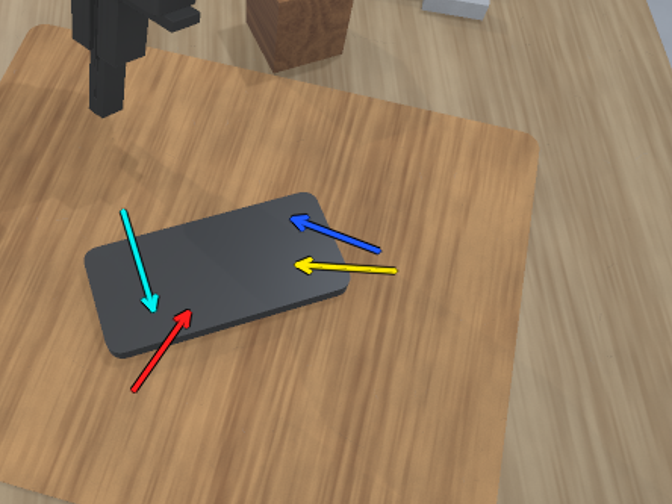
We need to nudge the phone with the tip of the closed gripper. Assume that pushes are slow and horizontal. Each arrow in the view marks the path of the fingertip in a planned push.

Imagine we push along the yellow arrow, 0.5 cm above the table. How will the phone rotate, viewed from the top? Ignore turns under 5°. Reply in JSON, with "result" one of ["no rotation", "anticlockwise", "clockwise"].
{"result": "no rotation"}
